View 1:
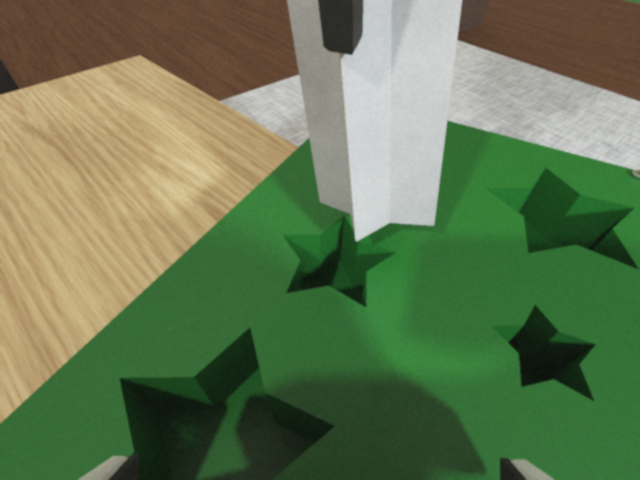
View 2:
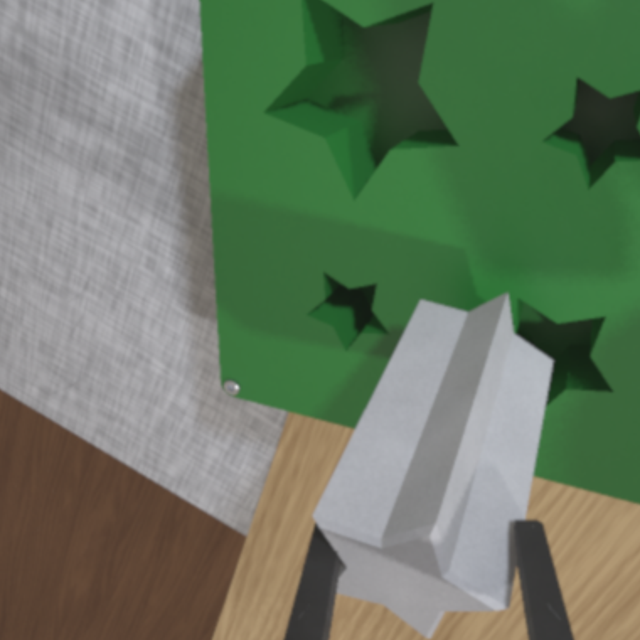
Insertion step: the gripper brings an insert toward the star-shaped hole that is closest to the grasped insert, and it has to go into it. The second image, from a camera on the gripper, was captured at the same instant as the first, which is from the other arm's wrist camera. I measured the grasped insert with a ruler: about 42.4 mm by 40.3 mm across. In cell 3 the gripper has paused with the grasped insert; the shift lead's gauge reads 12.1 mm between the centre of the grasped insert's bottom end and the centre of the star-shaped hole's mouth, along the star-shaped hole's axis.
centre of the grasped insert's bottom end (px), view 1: (379, 204)
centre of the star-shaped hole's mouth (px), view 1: (334, 257)
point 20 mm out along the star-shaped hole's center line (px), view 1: (337, 218)
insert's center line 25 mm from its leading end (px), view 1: (378, 141)
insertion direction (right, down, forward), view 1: [-0.01, 0.67, 0.74]
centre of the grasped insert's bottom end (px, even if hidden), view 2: (479, 343)
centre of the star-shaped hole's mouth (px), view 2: (549, 357)
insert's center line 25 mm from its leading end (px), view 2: (459, 401)
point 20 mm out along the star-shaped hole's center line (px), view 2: (543, 393)
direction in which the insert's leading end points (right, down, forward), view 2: [0.27, -0.55, 0.79]
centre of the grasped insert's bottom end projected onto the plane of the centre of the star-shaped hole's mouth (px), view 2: (485, 324)
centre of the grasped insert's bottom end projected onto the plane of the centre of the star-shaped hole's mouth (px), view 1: (375, 227)
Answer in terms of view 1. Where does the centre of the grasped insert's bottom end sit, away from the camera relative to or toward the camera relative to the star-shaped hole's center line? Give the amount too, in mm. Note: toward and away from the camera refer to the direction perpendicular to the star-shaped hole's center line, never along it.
away, 18.0 mm
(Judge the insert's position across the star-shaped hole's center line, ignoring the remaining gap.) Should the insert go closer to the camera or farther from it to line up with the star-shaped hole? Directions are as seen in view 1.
Closer
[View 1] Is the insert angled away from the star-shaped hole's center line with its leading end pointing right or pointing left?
right
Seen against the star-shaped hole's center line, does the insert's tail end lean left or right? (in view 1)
left
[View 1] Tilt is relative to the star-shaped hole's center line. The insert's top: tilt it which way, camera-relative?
Toward the camera.
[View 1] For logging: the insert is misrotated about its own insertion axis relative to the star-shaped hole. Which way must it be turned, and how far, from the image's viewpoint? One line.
clockwise 20 degrees
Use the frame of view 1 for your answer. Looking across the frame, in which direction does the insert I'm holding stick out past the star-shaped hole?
To the right.
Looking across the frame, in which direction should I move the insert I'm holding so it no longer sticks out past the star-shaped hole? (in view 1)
To the left.
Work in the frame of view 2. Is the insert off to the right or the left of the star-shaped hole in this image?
The left
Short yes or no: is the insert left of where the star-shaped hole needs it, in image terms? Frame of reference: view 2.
Yes
